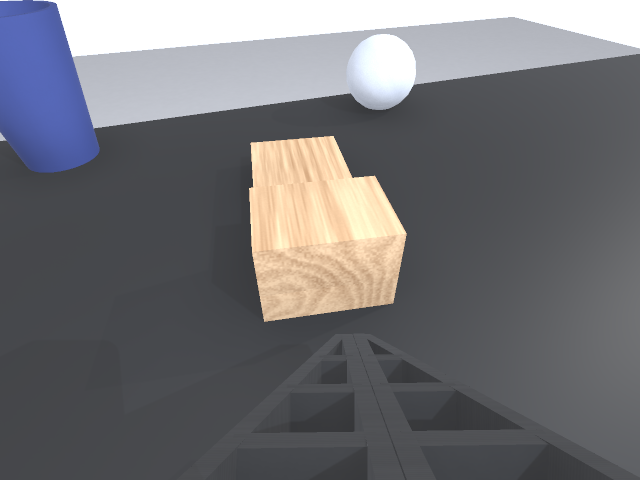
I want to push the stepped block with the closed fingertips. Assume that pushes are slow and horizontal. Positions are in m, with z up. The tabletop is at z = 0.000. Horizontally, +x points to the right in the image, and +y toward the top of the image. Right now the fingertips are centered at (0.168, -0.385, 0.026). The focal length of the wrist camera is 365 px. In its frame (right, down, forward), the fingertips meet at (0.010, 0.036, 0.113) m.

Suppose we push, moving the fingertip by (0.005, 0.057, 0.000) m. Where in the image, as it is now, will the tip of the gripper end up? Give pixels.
(355, 236)

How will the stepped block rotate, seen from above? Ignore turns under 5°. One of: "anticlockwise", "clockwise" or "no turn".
anticlockwise

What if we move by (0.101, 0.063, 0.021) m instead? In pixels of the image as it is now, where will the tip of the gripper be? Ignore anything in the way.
(597, 186)

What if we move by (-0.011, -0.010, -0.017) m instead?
(317, 415)
